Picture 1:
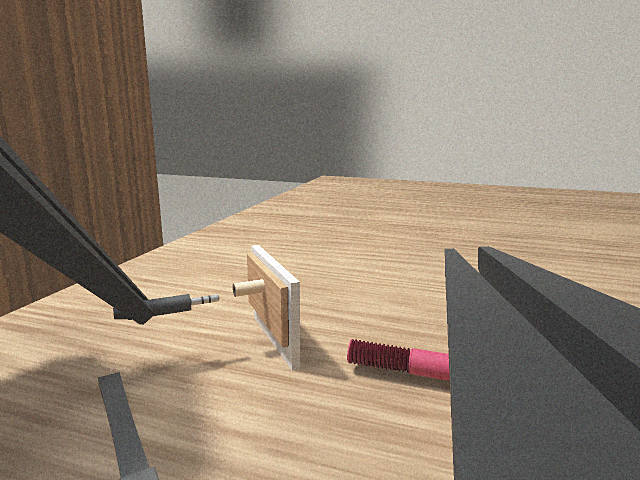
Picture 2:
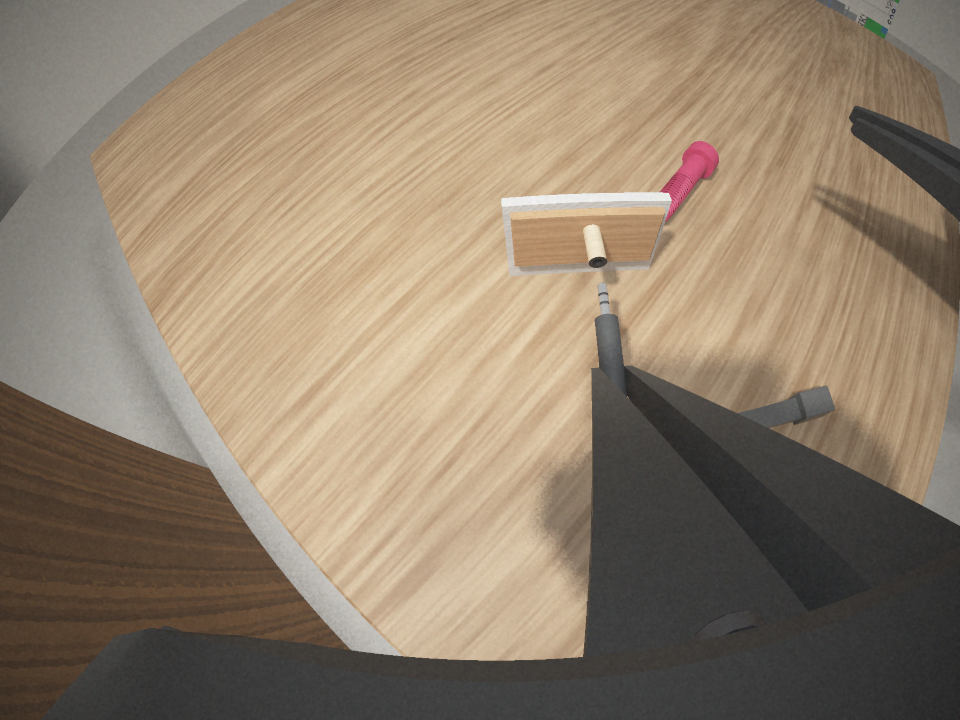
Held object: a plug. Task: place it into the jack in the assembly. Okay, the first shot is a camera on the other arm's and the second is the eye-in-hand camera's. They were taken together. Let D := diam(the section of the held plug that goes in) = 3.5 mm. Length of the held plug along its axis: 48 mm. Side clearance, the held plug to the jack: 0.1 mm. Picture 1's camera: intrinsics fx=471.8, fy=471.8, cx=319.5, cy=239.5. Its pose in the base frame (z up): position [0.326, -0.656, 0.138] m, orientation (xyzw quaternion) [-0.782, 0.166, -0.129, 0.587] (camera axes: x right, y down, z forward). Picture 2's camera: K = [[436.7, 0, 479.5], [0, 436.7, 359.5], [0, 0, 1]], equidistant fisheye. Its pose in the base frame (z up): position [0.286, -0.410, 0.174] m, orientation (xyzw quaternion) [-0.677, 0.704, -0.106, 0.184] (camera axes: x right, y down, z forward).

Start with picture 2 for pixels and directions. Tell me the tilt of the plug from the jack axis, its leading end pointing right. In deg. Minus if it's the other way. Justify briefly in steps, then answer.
Leading end at (601, 284)
30 mm back along its center line: (611, 363)
If it were straight, that would be at (614, 362)
The difference has a component of 3.4 px left
At about 3.07 px/mm, that's 3.4 / 3.07 = 1.1 mm
Its tail end leans asin(1.1 / 30) = 2° that way, so its leading end points right
Answer: +2

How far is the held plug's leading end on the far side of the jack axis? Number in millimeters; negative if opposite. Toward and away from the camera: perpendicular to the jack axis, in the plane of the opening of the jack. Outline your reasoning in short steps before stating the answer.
Picture 2: leading end at (601, 284), jack at (598, 262)
Picture 1: leading end at (219, 297), jack at (234, 290)
Let g be the gap along the axis, d the offset away from picture 2's camera, and s the offset to the right in picture 2
s ≈ -0.1 mm
In picture 2 it looks 7.9 mm out along the axis: 0.82 g + 0.58 d = 7.9
In picture 1 it looks 2.5 mm across the axis (down is positive): 0.99 d + 0.17 s = 2.5
Solving: g = 7.8 mm, d = 2.5 mm
Answer: +2.5
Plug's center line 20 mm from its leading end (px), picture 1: (177, 304)
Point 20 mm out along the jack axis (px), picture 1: (193, 296)
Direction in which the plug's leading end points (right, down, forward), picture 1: [0.93, -0.11, 0.36]
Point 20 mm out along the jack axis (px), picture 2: (606, 310)
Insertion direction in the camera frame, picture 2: [-0.01, -0.91, 0.40]
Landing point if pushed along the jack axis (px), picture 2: (598, 266)
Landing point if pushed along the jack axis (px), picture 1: (234, 295)
